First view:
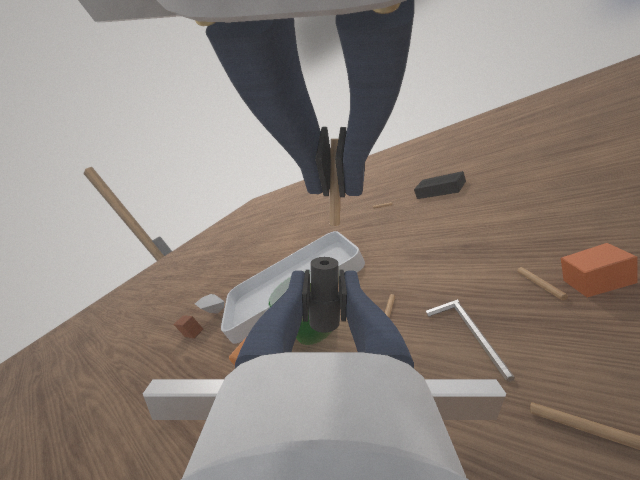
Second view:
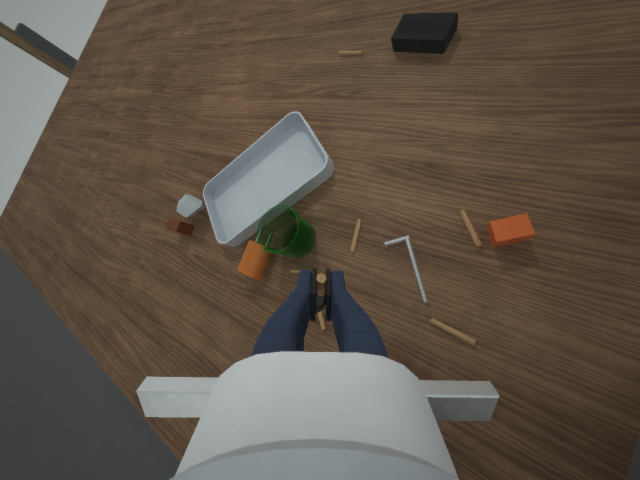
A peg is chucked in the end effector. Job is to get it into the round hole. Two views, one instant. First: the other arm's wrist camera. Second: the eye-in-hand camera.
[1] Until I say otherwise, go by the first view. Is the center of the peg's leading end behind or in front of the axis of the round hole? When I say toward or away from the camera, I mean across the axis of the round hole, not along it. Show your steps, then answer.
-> Leading end at (334, 224), round hole at (324, 262)
Gap along the axis ≈ 22.4 mm
Pushed straight in, it lands at (333, 265)
Its miss has a component of 2.6 px toward the viewer
Scale that way ≈ 0.86 px/mm
Offset = 2.6 / 0.86 = 3.0 mm
Final answer: In front
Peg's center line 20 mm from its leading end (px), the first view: (335, 183)
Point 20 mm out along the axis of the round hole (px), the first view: (324, 227)
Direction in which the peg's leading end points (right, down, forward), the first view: [-0.01, 0.93, 0.37]
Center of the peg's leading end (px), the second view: (321, 292)
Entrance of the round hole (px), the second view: (313, 294)
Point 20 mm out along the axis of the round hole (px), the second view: (313, 289)
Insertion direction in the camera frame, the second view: [-0.01, 0.37, 0.93]
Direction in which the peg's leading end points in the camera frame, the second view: [-0.02, 0.37, 0.93]
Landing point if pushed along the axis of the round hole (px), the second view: (321, 297)

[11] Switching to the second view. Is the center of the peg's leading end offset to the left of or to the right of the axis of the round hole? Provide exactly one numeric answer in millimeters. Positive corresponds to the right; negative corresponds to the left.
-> 5.4

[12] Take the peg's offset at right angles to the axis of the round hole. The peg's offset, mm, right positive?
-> 5.4 mm
